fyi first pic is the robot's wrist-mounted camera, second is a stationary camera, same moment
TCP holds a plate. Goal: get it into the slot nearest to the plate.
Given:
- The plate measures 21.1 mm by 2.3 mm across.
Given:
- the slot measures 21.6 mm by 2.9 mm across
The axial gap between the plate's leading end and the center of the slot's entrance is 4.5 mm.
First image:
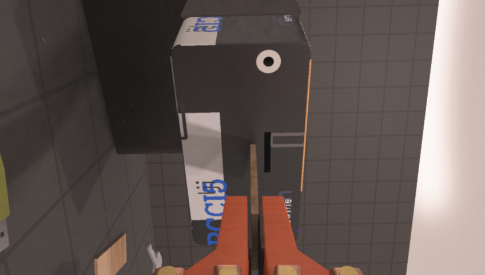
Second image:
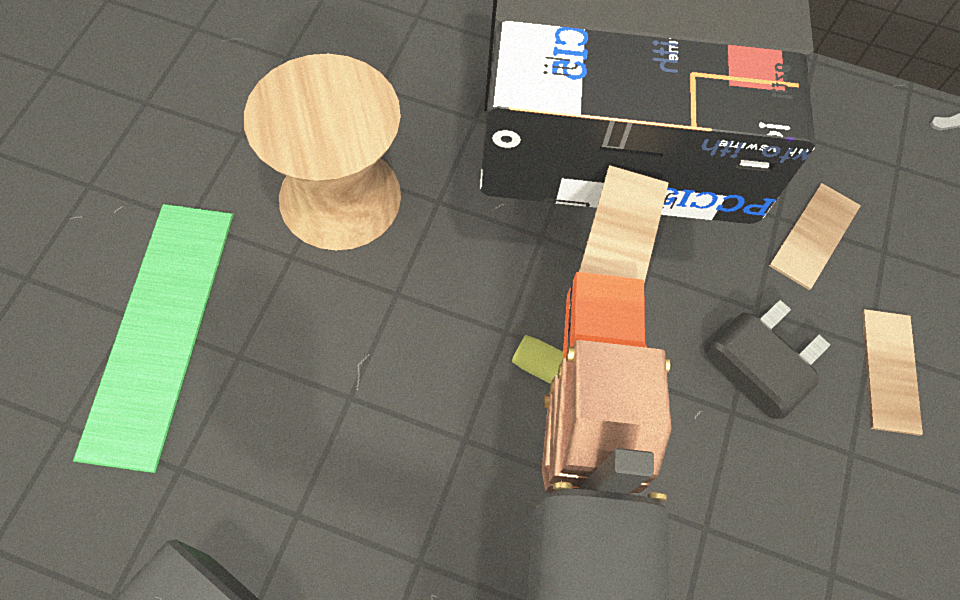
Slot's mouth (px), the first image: (267, 152)
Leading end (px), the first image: (252, 166)
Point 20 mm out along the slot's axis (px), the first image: (270, 181)
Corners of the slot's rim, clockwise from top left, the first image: (264, 132), (271, 132), (270, 172), (264, 172)
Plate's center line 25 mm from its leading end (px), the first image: (253, 194)
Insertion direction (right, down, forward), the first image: [0.00, -0.53, 0.85]
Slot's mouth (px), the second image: (631, 152)
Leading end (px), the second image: (638, 175)
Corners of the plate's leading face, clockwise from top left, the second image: (609, 165), (668, 182), (666, 185), (608, 168)
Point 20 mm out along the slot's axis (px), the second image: (630, 202)
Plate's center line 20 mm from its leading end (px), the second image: (625, 223)
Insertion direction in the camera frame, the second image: [0.10, -0.91, 0.41]
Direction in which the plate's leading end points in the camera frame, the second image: [0.29, -0.87, 0.40]
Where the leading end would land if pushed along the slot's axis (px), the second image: (638, 164)
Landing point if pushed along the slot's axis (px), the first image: (252, 160)
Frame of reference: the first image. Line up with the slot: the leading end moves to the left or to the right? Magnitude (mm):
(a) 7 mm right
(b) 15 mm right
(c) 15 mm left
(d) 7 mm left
a
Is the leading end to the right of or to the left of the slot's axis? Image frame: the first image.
Left
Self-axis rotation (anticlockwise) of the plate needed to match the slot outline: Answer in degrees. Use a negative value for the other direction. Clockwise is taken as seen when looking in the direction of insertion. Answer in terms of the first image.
1
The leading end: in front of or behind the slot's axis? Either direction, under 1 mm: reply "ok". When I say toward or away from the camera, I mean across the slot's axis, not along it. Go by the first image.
Behind
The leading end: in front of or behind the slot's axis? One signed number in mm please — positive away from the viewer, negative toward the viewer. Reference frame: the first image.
4
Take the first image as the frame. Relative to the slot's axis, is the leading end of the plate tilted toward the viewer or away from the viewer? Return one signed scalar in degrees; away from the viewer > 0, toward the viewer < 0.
11
